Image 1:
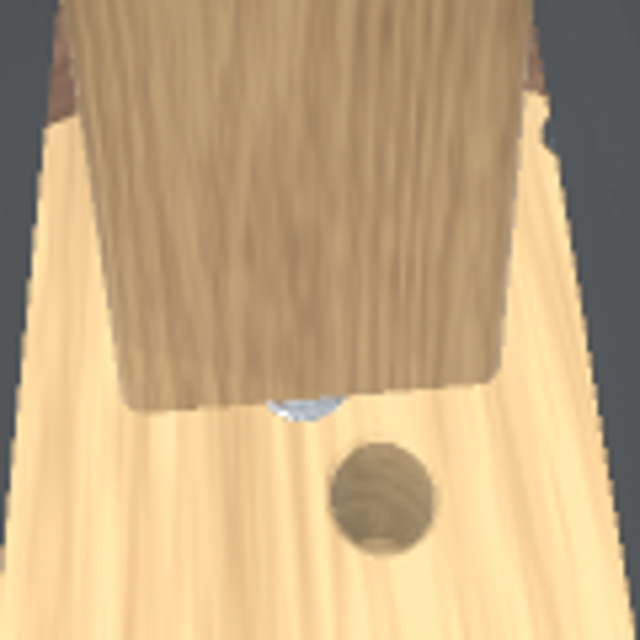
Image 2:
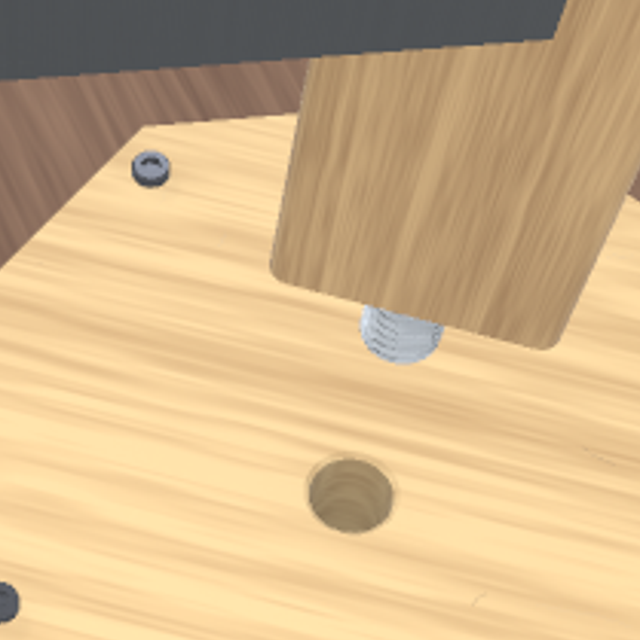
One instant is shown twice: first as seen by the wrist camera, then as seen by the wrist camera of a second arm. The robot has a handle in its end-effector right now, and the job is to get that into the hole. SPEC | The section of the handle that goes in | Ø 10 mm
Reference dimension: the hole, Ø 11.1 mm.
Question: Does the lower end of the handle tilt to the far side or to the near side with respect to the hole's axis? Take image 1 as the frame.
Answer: Near side

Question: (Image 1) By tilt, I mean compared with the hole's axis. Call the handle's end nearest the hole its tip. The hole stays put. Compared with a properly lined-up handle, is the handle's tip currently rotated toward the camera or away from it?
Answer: The tip is rotated 2° toward the camera.

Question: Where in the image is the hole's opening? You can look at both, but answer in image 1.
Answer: (382, 492)

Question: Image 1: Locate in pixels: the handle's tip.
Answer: (303, 373)

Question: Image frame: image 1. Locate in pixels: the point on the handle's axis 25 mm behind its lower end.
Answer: (298, 214)

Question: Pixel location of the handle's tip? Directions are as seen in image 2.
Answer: (400, 331)

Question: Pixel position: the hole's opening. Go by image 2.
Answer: (352, 492)

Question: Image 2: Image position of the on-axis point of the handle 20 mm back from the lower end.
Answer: (435, 219)

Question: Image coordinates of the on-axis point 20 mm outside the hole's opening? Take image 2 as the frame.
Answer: (374, 404)

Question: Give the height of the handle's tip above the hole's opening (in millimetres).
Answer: 24

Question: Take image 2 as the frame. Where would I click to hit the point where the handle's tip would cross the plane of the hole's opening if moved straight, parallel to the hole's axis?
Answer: (370, 443)

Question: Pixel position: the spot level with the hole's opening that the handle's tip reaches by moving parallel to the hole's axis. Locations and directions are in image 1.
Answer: (308, 493)

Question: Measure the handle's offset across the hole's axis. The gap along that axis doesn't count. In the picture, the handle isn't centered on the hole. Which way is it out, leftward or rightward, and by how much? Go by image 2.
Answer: Rightward, 1 mm

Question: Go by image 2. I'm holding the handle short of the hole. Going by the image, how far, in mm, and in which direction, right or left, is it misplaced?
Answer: 1 mm, right
